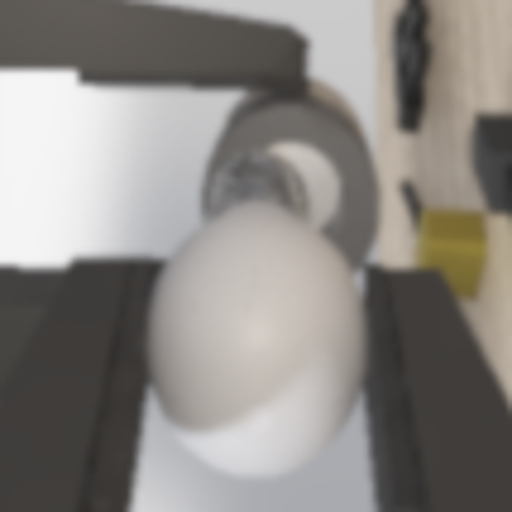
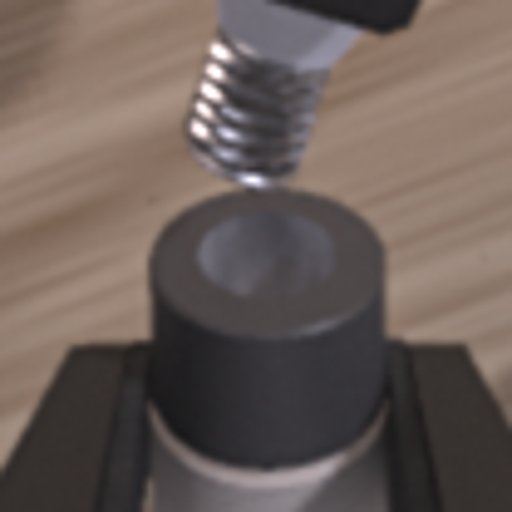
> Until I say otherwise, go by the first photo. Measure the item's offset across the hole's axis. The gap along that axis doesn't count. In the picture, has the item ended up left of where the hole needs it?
Yes

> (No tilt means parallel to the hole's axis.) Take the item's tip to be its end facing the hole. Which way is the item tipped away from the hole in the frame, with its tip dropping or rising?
rising

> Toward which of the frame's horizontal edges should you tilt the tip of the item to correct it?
Toward the bottom edge

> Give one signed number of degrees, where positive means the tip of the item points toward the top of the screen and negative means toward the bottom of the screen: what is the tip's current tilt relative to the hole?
18

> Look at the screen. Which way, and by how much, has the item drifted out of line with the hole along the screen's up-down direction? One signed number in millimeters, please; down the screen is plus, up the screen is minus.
-2.8 mm
